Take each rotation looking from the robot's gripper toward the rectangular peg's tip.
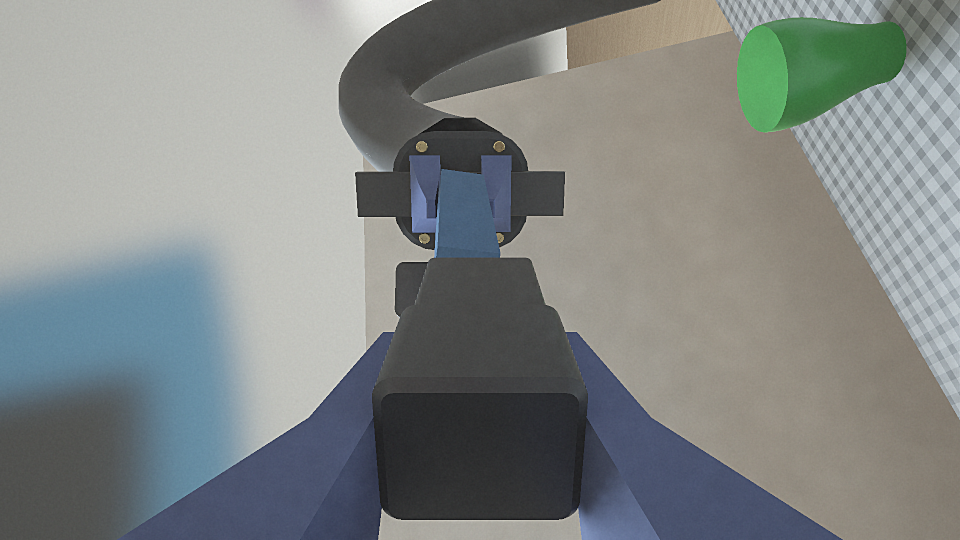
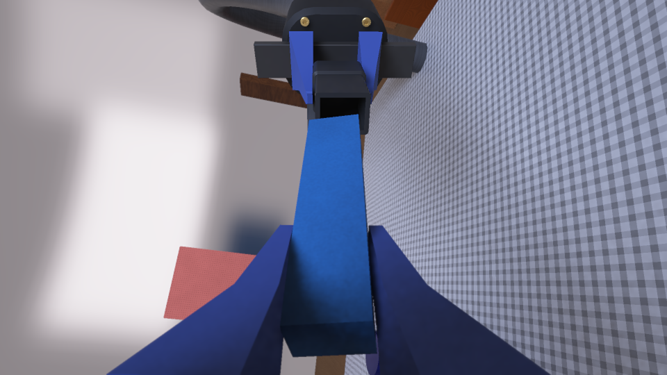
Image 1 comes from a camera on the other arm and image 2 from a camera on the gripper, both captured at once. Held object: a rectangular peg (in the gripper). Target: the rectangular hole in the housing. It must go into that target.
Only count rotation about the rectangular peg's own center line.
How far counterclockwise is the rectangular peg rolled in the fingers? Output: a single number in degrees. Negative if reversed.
+8
